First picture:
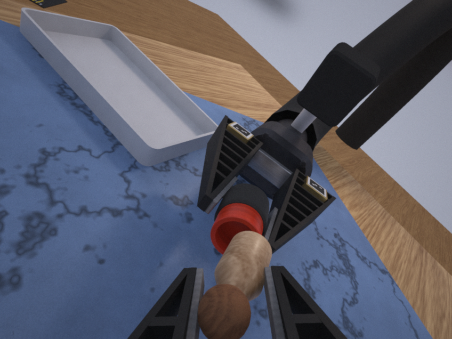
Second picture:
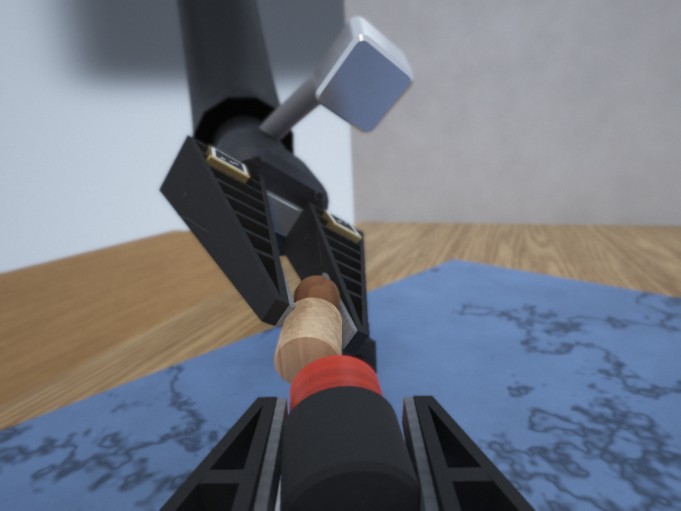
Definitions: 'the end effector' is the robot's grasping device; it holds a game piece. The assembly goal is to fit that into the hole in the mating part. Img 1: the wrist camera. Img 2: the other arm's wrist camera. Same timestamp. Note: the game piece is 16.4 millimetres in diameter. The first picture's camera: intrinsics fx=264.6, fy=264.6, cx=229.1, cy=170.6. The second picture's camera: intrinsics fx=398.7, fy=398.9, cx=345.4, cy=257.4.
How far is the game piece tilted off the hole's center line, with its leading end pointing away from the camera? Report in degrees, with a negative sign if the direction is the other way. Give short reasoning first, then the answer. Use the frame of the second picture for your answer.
Leading end at (307, 363)
30 mm back along its center line: (316, 301)
If it were straight, that would be at (304, 302)
The difference has a component of 0.2 px closer to the camera
At about 2.82 px/mm, that's 0.2 / 2.82 = 0.1 mm
Its rear end leans asin(0.1 / 30) = 0° that way
Final answer: 0
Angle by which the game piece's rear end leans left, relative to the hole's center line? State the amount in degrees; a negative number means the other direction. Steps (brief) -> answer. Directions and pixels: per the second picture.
Leading end at (307, 363)
30 mm back along its center line: (316, 301)
If it were straight, that would be at (304, 302)
The difference has a component of 12.4 px right
At about 3.23 px/mm, that's 12.4 / 3.23 = 3.8 mm
Its rear end leans asin(3.8 / 30) = 7° that way, so its leading end points left
Final answer: -7
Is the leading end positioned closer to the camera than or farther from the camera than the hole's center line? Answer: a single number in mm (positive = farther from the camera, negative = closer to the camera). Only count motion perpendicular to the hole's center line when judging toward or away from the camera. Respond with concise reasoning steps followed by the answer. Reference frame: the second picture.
The second picture: leading end at (307, 363), hole at (334, 391)
The first picture: leading end at (250, 249), hole at (234, 238)
Let g be the gap along the axis, d the offset away from the second picture's camera, and s the offset to the right in the second picture
s ≈ -5.8 mm
In the second picture it looks 7.4 mm out along the axis: 0.66 g - 0.75 d - 0.03 s = 7.4
In the first picture it looks 1.8 mm out along the axis: 0.6 g + 0.74 d - 0.3 s = 1.8
Solving: g = 5.7 mm, d = -4.6 mm
Final answer: -4.6
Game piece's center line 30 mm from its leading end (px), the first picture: (226, 307)
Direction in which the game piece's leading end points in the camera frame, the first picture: [0.30, -0.27, 0.91]
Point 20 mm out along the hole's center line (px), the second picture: (327, 342)
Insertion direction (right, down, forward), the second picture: [0.12, 0.39, -0.91]
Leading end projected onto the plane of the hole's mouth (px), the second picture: (308, 379)
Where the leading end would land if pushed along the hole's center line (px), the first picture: (252, 240)
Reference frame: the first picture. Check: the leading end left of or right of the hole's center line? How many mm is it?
Right, 7.2 mm
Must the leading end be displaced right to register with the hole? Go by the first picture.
No
